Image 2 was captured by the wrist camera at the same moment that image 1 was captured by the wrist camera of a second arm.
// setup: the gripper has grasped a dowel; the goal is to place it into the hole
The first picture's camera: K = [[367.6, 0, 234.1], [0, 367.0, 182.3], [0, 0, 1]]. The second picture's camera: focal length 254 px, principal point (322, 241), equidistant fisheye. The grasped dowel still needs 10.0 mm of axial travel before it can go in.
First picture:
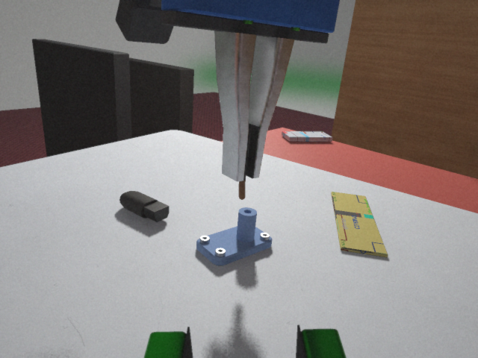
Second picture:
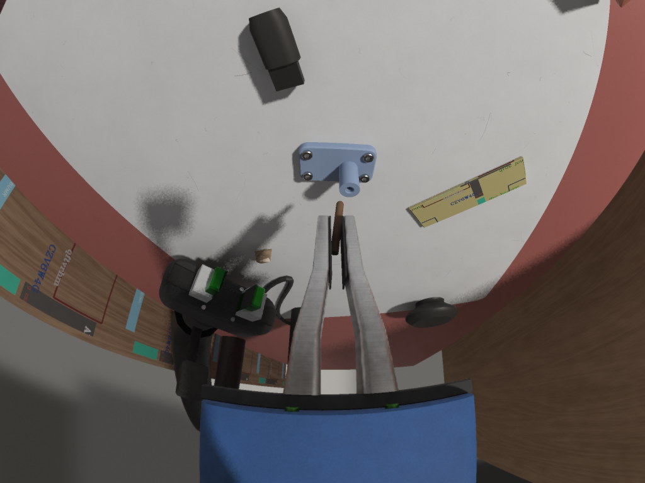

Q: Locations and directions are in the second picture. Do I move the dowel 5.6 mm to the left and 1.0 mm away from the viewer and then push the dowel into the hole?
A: No. That move goes the wrong way. Swing the dowel's back end 5.7 deg to the right, pivoting on its leading end. Move the dowel 5.6 mm to the right and 1.0 mm away from the viewer. Then guide it straight in.
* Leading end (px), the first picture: (242, 199)
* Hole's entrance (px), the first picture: (247, 211)
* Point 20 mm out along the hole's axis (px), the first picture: (250, 183)
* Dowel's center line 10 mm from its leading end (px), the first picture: (242, 185)
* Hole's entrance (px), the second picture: (349, 190)
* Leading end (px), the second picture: (340, 201)
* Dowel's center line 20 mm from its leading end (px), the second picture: (336, 230)
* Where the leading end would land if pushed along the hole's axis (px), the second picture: (340, 189)
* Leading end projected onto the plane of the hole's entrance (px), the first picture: (240, 213)

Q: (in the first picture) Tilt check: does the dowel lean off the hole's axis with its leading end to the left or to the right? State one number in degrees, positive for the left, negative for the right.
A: -4.0

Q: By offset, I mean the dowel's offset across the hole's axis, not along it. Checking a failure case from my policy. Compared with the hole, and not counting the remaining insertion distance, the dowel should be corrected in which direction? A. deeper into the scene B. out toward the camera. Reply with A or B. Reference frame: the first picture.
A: A

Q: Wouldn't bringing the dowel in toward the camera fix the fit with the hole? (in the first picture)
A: No
